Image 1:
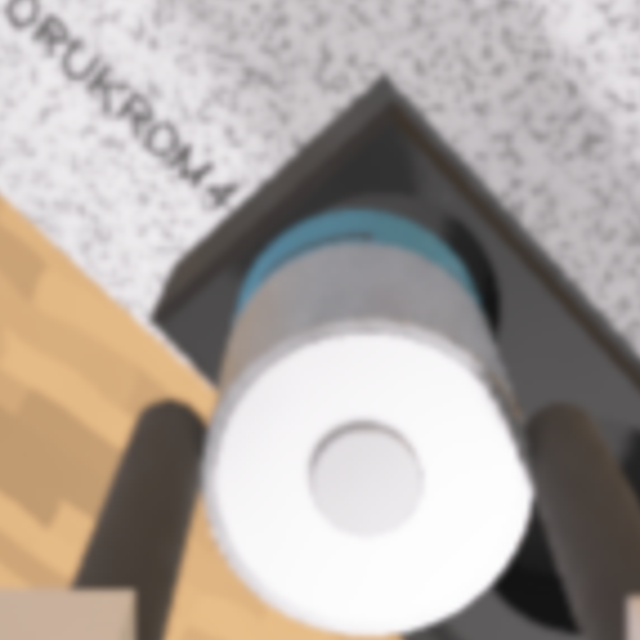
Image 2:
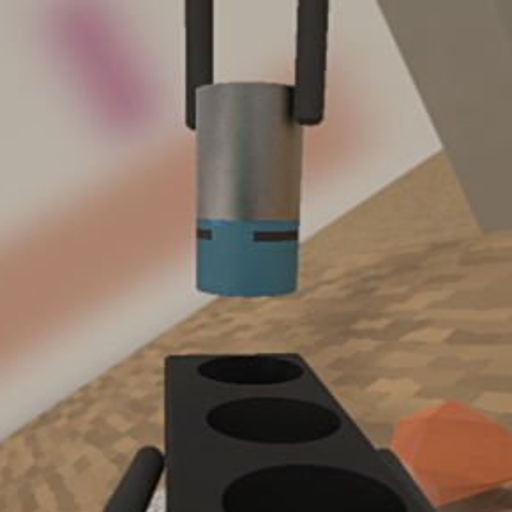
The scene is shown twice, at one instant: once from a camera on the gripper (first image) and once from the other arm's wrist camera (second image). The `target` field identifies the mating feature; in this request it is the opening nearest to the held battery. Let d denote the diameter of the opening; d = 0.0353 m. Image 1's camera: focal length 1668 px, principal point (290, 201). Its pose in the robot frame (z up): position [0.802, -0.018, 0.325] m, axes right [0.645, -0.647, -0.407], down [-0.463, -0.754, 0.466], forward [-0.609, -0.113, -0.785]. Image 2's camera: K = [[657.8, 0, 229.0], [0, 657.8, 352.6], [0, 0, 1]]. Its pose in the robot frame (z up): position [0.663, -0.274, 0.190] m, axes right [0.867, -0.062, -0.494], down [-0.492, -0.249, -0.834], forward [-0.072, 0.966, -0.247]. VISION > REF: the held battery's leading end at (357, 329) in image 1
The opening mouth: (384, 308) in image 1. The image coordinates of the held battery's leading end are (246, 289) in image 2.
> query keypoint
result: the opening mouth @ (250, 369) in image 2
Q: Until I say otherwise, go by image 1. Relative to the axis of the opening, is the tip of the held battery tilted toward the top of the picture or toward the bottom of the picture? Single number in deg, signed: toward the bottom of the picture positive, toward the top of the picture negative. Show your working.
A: Tip at (357, 329)
50 mm back along its center line: (364, 445)
If it were straight, that would be at (364, 445)
The difference has a component of 0.0 px toward the top of the picture
At about 9.08 px/mm, that's 0.0 / 9.08 = 0.0 mm
Its back end leans asin(0.0 / 50) = 0° that way
Answer: 0
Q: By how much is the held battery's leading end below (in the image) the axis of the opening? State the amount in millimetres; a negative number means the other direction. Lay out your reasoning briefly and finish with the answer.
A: Tip at (357, 329), opening at (384, 308)
Gap along the axis ≈ 25.6 mm
Pushed straight in, it lands at (355, 288)
Its miss has a component of 20.6 px toward the top of the picture
Scale that way ≈ 6.48 px/mm
Offset = 20.6 / 6.48 = 3.2 mm
Answer: -3.2
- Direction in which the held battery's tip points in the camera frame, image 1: [0.03, -0.17, 0.99]
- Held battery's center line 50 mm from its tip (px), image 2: (249, 127)
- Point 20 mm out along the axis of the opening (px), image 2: (251, 309)
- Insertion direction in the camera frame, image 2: [-0.01, 0.97, 0.25]
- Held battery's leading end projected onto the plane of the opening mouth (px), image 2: (245, 365)
